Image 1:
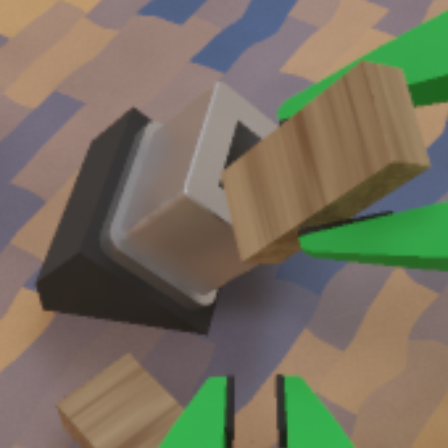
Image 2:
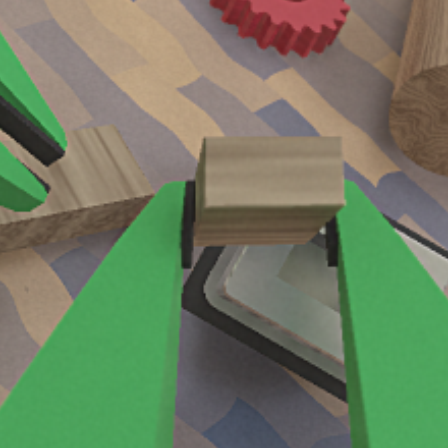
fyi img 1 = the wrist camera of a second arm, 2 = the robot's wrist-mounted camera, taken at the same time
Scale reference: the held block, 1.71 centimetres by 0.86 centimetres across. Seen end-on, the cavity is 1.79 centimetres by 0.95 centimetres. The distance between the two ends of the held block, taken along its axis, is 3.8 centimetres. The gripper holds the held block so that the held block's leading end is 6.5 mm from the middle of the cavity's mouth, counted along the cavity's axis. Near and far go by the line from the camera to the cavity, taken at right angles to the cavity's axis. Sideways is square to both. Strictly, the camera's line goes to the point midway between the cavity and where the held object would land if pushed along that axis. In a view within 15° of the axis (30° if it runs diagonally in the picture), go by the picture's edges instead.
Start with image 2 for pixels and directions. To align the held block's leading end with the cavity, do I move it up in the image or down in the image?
Down
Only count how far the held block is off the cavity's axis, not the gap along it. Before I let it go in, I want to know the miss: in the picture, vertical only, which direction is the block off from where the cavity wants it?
Up
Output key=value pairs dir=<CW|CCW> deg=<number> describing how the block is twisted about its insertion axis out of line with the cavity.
dir=CCW deg=31
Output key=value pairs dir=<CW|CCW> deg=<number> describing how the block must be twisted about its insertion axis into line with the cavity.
dir=CW deg=31
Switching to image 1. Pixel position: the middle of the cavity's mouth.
(246, 166)
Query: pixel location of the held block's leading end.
(249, 219)
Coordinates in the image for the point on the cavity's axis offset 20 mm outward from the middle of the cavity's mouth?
(318, 117)
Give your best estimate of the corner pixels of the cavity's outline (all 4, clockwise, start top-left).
(237, 119), (273, 147), (256, 214), (218, 186)
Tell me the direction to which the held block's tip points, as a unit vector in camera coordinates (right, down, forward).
[-0.59, 0.35, 0.73]
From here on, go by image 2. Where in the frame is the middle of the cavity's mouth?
(340, 278)
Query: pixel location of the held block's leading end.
(248, 217)
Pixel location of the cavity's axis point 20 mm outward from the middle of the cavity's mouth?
(361, 276)
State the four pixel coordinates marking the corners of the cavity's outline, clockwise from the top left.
(305, 223), (403, 280), (375, 333), (276, 276)
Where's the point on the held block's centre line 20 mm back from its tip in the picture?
(260, 195)
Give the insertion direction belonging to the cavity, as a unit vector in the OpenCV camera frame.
[-0.09, 0.15, 0.98]
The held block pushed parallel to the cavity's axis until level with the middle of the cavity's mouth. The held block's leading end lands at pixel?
(245, 219)
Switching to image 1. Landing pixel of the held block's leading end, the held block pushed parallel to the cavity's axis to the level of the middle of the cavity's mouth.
(226, 233)
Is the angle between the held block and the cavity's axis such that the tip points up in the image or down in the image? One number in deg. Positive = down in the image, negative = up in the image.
3
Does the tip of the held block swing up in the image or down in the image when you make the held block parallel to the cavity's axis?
Up
